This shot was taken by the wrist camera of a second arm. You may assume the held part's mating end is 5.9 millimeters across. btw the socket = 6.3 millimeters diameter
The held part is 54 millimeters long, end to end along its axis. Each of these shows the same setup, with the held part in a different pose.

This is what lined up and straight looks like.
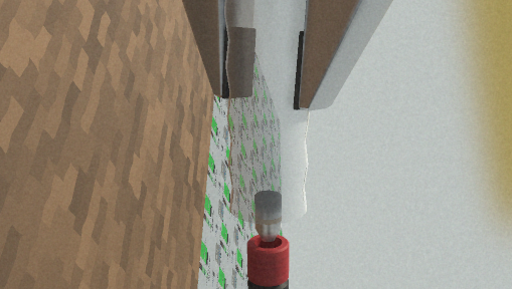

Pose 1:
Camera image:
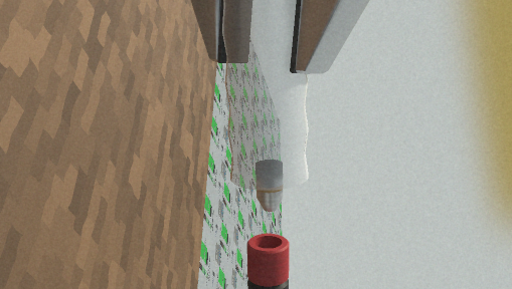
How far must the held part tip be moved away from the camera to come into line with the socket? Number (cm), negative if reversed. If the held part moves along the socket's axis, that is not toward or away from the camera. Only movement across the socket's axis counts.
-0.1

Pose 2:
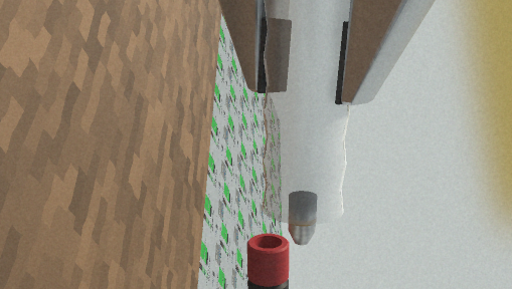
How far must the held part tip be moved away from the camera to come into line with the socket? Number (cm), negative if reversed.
+0.6

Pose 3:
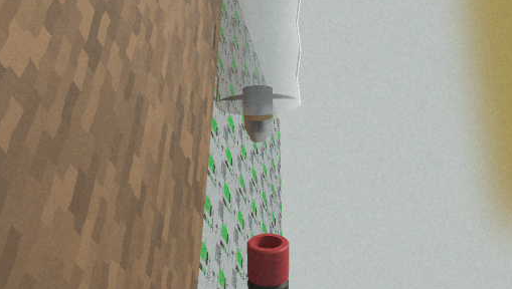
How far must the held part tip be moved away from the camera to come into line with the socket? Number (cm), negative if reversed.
+0.3

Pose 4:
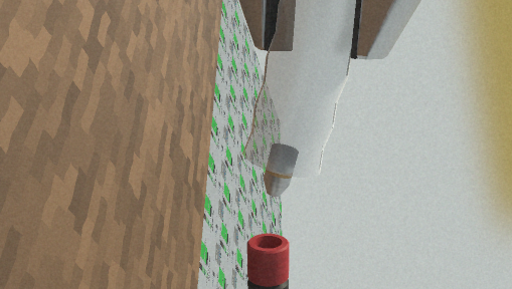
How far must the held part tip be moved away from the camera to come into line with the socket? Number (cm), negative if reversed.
0.0

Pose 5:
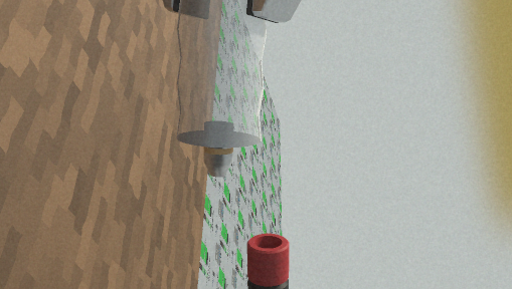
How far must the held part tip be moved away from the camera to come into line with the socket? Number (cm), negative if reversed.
+0.5

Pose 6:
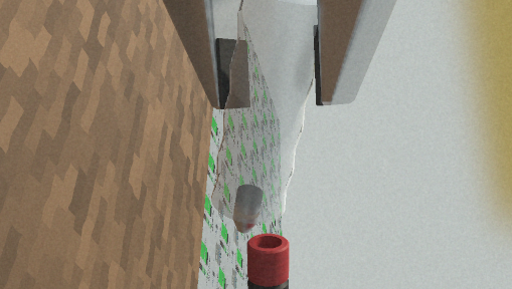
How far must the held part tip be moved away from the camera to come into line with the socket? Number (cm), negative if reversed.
-0.6

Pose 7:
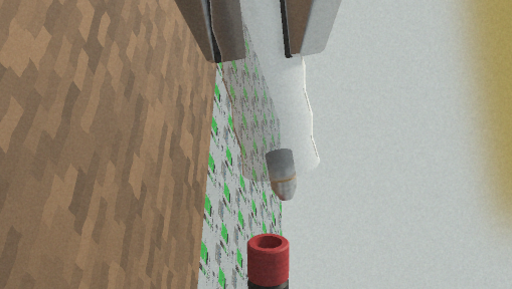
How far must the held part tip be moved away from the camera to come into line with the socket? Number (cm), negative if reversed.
-0.2
